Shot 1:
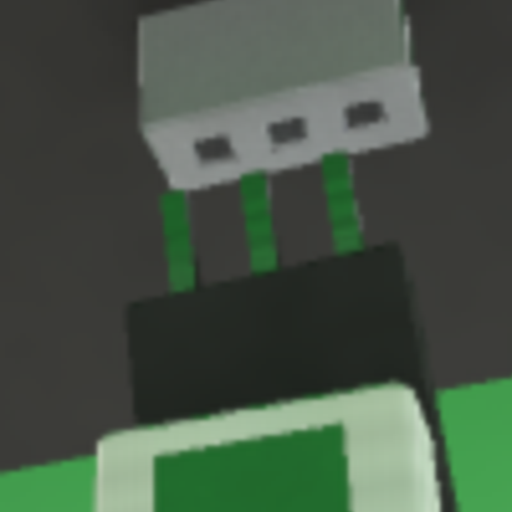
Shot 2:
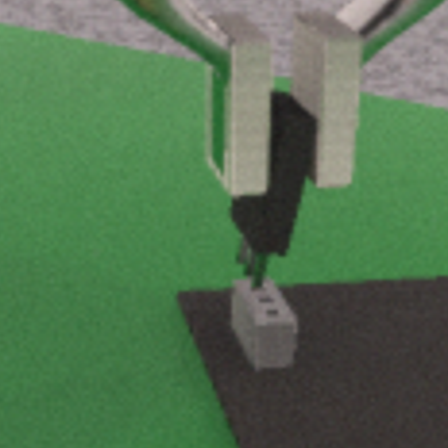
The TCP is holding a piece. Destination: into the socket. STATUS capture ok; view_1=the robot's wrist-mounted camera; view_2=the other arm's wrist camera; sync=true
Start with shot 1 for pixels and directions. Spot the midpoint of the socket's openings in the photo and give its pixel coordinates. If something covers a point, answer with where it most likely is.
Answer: [287, 135]
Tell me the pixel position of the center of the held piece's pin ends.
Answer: [254, 177]
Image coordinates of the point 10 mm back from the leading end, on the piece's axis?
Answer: [275, 326]
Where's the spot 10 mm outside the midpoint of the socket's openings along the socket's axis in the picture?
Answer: [302, 260]
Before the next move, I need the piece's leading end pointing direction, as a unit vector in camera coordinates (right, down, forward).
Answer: [-0.11, -0.90, 0.41]
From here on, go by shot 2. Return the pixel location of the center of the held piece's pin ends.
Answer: [248, 274]
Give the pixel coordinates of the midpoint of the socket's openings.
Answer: [264, 298]
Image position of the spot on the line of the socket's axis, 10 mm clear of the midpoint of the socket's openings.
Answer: [269, 250]
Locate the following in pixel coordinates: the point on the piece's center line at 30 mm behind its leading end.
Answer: [283, 117]
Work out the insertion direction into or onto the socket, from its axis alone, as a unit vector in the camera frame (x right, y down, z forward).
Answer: [-0.09, 0.88, 0.46]
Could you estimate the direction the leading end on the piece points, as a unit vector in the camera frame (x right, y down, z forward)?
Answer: [-0.22, 0.89, 0.41]
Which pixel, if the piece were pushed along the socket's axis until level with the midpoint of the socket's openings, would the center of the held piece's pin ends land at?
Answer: [245, 304]
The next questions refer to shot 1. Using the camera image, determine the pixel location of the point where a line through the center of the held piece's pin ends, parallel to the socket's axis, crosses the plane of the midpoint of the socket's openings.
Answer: [246, 101]
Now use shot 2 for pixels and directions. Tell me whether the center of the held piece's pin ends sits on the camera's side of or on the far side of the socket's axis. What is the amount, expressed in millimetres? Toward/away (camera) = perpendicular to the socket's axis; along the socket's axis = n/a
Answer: Camera's side, 2.9 mm
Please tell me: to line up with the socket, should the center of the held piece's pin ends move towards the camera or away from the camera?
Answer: Away
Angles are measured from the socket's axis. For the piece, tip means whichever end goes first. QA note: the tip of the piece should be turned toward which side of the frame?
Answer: Right
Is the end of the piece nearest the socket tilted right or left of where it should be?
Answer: left
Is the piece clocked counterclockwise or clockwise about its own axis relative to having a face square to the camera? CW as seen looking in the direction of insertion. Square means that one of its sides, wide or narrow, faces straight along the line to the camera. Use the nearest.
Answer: Counterclockwise
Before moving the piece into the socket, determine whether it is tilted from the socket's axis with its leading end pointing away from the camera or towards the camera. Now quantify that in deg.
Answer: Towards, 3 deg
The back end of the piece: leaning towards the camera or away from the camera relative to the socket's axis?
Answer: Away
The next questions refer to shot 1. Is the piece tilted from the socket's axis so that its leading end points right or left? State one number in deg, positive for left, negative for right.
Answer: 2
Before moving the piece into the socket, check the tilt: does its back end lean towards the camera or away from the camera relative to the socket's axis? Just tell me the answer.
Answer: Away
